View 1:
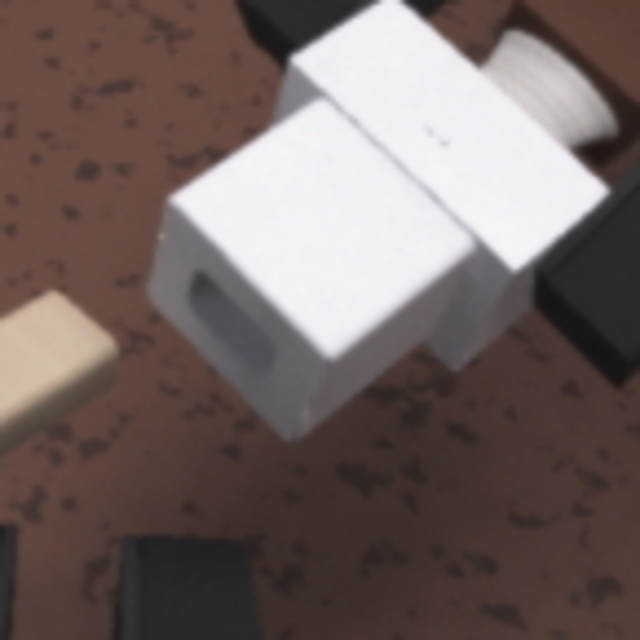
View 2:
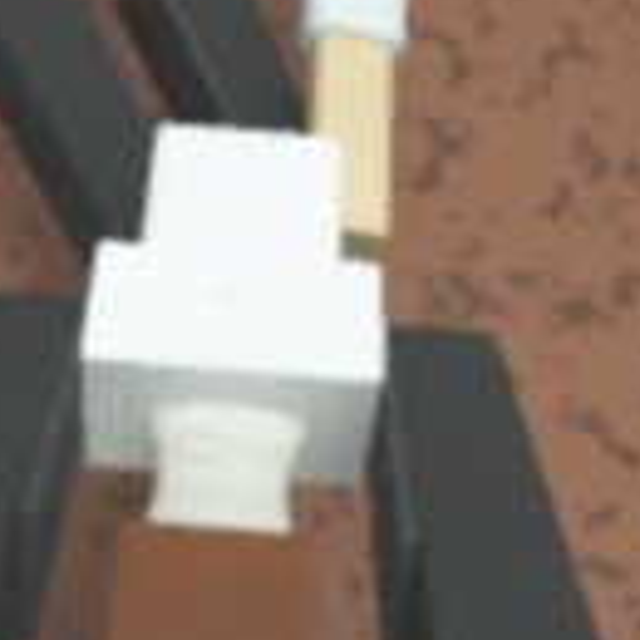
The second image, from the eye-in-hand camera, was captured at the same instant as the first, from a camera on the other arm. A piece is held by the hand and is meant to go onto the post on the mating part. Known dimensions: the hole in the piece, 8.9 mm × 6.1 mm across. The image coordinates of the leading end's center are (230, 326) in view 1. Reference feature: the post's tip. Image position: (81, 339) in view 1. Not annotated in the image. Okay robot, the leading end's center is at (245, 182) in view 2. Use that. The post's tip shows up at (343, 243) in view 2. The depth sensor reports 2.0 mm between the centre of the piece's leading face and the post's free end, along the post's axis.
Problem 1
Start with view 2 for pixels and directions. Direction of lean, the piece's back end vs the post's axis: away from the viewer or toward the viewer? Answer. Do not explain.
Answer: toward
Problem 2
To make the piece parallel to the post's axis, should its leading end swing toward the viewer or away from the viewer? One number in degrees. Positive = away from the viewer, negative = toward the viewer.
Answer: -10
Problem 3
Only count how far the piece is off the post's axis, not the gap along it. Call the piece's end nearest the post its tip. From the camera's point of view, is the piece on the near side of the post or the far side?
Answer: The near side.
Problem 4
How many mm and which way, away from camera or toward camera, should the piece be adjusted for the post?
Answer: 13.4 mm away from the camera.
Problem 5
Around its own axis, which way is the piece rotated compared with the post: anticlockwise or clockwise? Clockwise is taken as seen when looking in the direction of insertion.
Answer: anticlockwise
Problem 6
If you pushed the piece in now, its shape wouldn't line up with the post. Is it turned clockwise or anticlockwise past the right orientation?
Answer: It's turned anticlockwise past it.
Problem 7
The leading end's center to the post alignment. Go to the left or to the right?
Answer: right
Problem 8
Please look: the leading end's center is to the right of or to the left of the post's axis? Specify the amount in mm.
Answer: 10.0 mm left
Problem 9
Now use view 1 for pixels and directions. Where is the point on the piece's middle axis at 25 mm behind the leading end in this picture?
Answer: (452, 163)
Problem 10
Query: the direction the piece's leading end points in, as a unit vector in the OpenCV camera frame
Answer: [-0.77, 0.54, -0.35]
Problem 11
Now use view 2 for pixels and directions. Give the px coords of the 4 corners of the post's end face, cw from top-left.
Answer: (310, 221), (391, 237), (374, 264), (295, 249)
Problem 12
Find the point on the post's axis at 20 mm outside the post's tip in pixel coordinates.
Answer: (336, 421)
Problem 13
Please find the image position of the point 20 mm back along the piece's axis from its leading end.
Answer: (232, 351)
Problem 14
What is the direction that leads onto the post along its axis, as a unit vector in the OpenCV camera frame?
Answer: [0.08, -0.82, 0.56]
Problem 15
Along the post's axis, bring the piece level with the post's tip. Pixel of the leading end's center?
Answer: (247, 165)
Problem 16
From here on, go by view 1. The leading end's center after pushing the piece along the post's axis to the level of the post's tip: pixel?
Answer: (211, 338)
